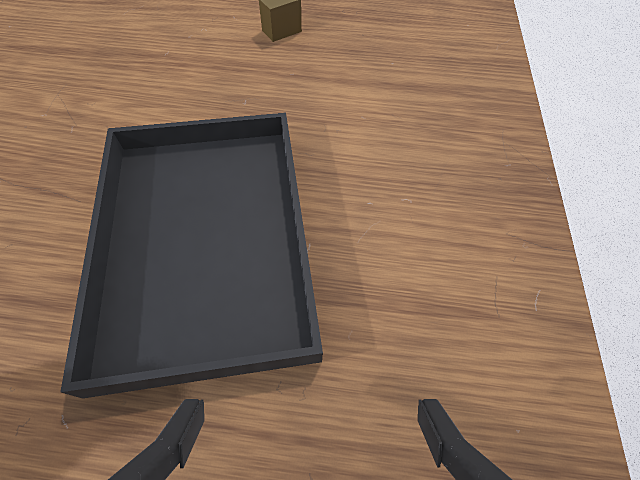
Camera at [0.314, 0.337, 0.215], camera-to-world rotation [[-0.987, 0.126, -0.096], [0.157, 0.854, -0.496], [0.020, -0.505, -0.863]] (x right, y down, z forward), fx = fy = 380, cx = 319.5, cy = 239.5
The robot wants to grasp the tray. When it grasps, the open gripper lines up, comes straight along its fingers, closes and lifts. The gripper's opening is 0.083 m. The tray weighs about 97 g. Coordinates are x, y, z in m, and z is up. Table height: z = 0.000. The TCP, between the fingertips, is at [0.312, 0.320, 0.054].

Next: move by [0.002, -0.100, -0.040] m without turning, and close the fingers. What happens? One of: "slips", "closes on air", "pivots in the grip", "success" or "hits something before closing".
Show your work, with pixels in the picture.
Open fingertips: [216, 241] and [352, 242]
Their height above the table: 0.014 m
Way in: clear.
The fingers overlap it by 0.012 m from their tips.
Width at the pads: 0.005 m
Once gripped, the pads press on it head-on.
Weight: about 97 g
Center of mass: [203, 235]
The pads can hold that.
Answer: success

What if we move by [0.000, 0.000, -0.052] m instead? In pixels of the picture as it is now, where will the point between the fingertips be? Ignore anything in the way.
[311, 421]

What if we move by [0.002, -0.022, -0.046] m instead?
[301, 375]

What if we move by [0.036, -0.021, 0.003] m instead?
[213, 367]

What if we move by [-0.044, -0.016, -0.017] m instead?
[402, 361]

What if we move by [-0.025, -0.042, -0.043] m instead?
[346, 329]

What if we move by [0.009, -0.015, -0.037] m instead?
[288, 388]
